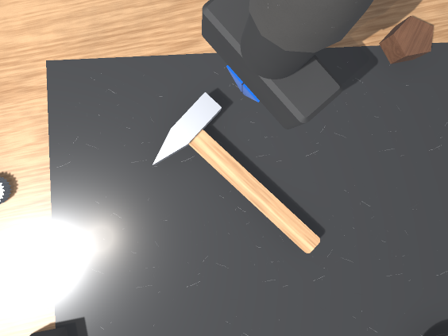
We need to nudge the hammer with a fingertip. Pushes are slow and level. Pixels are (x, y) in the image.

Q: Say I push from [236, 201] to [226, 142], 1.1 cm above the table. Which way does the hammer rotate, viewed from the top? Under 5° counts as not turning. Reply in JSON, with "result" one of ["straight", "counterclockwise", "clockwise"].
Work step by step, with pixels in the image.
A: In the image, it goes mostly up.
The center of mass is at [196, 134].
The push's line passes right of the center of mass.
Pushing up, right of the center of mass, turns it counterclockwise.
Answer: {"result": "counterclockwise"}
